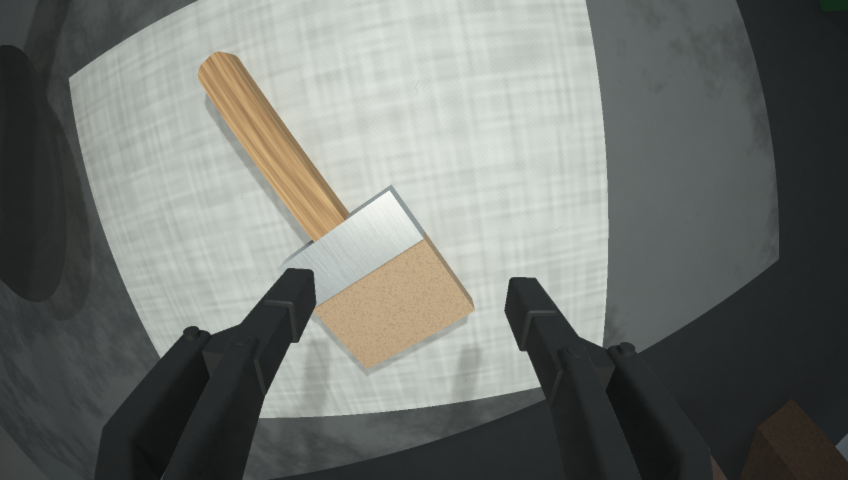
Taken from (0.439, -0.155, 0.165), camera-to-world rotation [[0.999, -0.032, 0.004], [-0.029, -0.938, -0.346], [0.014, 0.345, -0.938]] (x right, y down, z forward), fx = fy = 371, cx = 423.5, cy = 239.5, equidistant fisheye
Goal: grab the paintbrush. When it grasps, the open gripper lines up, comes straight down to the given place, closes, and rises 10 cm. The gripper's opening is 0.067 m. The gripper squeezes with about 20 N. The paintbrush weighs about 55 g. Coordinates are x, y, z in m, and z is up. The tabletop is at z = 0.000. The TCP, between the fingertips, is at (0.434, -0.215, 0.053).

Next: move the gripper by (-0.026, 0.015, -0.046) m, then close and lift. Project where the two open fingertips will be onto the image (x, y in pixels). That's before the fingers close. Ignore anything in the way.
(282, 212) and (427, 217)

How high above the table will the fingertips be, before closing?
0.007 m

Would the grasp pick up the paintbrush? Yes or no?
Yes

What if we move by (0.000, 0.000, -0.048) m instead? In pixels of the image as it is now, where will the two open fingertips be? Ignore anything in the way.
(340, 240) and (483, 245)

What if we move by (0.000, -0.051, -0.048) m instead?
(353, 332) and (480, 336)

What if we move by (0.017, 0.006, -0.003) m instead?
(362, 268) and (551, 274)

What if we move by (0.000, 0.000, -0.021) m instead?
(328, 263) and (495, 270)

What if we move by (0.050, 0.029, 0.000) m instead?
(458, 201) and (640, 213)

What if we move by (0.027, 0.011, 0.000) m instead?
(390, 255) and (581, 261)

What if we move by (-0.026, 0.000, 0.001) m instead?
(248, 289) and (433, 300)

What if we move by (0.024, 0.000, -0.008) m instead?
(385, 277) and (562, 281)
